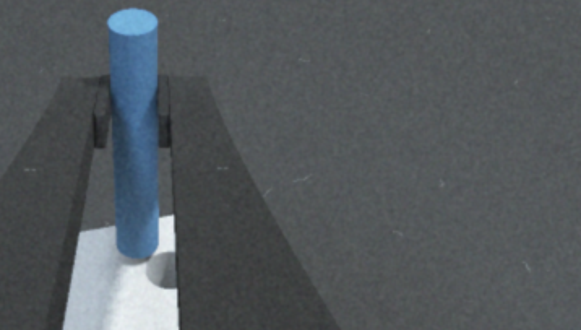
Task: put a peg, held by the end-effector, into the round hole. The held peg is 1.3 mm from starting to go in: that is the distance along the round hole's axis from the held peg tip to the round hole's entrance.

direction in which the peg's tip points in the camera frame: [0.00, 0.82, 0.57]
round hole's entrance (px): (169, 270)
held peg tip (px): (137, 243)
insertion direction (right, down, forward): [0.02, 0.77, 0.64]
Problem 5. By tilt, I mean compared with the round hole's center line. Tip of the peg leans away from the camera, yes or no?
No
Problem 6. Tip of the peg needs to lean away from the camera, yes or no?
Yes
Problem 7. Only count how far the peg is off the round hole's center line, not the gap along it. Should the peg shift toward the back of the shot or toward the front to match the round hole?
Toward the front
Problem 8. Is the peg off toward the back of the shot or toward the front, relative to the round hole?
Toward the back
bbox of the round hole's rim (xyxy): [145, 251, 194, 289]
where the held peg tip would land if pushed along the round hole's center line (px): (137, 249)
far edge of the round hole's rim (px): (168, 251)
